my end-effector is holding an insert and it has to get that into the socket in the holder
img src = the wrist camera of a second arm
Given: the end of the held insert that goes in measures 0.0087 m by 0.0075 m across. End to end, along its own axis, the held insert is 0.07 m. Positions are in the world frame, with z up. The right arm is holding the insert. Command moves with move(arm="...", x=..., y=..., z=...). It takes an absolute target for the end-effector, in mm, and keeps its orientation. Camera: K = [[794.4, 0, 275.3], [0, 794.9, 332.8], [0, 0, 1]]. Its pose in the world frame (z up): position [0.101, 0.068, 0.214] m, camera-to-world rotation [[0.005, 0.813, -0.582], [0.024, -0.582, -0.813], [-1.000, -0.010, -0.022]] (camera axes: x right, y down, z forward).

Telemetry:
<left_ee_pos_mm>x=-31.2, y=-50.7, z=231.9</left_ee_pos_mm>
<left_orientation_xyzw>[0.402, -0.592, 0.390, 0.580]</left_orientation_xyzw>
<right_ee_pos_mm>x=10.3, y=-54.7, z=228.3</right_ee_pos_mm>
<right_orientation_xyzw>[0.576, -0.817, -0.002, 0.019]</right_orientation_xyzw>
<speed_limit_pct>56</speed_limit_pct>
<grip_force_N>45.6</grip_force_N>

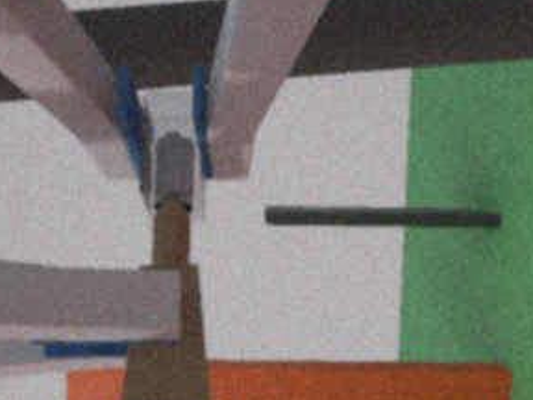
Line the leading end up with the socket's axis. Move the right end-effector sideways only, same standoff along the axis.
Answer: move(arm="right", x=8.8, y=-58.8, z=228.6)
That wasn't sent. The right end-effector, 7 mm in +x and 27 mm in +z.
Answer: move(arm="right", x=17.3, y=-54.7, z=255.3)
